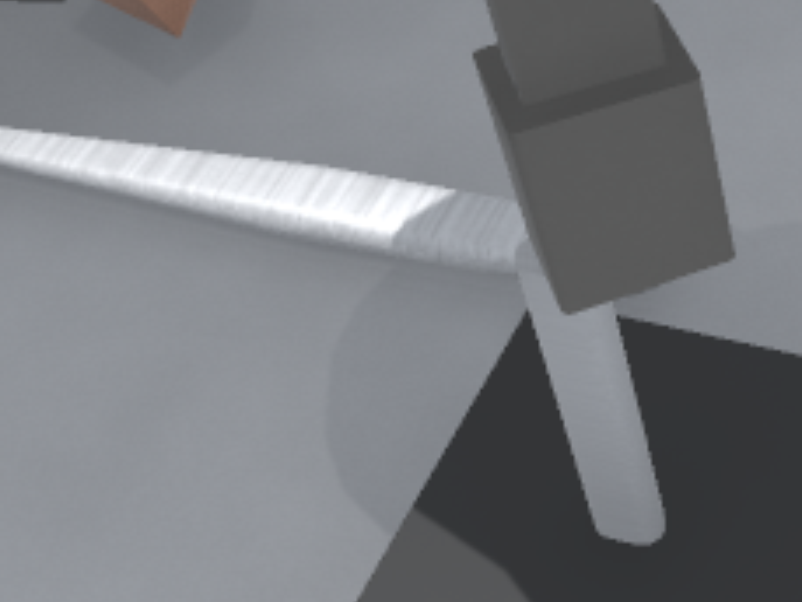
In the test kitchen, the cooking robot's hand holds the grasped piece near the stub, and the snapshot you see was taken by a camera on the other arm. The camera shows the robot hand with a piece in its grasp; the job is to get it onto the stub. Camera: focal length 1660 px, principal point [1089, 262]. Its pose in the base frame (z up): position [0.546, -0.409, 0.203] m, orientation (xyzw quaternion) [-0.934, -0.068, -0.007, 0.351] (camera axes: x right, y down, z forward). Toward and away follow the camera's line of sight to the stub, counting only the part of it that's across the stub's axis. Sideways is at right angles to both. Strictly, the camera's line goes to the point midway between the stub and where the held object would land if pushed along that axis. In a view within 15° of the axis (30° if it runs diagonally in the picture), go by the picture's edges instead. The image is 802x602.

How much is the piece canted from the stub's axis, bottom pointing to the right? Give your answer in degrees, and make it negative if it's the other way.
1
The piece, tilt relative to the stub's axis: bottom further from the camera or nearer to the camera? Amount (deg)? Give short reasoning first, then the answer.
Bottom at [631, 246]
20 mm back along its center line: [593, 95]
If it were straight, that would be at [601, 108]
The difference has a component of 15.7 px further from the camera
At about 7.09 px/mm, that's 15.7 / 7.09 = 2.2 mm
Its top leans asin(2.2 / 20) = 6° that way, so its bottom points nearer to the camera
Answer: 6° nearer
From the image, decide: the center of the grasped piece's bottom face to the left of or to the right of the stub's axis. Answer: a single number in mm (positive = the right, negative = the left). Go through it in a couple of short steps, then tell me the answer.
Bottom at [631, 246], stub at [557, 257]
Gap along the axis ≈ 0.9 mm
Pushed straight on, it lands at [633, 252]
Its miss has a component of 74.4 px to the right
Scale that way ≈ 9.87 px/mm
Offset = 74.4 / 9.87 = 7.5 mm
Answer: 7.5
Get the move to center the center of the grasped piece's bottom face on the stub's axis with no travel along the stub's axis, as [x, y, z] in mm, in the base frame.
[-7.4, -2.1, 0.0]
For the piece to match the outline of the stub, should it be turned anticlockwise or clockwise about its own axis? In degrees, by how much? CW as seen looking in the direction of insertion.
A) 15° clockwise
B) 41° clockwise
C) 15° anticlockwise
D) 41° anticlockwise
B
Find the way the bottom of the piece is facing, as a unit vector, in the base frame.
[0.07, -0.09, -0.99]
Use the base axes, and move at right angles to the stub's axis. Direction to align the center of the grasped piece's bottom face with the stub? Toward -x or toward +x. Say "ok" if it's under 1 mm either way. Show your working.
Move to the right ≈ -7.5 mm, along [0.88, 0.47, 0.00]
Move further from the camera ≈ 1.6 mm, along [-0.47, 0.88, 0.00]
x: -7.5 × 0.88 + 1.6 × -0.47 = -7.4 mm
Answer: -x
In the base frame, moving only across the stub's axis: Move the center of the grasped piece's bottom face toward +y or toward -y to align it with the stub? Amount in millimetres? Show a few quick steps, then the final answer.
Move to the right ≈ -7.5 mm, along [0.88, 0.47, 0.00]
Move further from the camera ≈ 1.6 mm, along [-0.47, 0.88, 0.00]
y: -7.5 × 0.47 + 1.6 × 0.88 = -2.1 mm
Answer: 2.1 mm -y
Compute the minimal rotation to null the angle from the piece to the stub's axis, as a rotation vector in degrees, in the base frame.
[5, 4, 0]
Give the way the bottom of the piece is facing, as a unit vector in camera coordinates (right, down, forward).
[0.00, 0.73, 0.69]
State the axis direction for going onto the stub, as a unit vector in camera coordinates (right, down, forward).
[-0.06, 0.65, 0.75]
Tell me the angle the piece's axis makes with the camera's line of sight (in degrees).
49
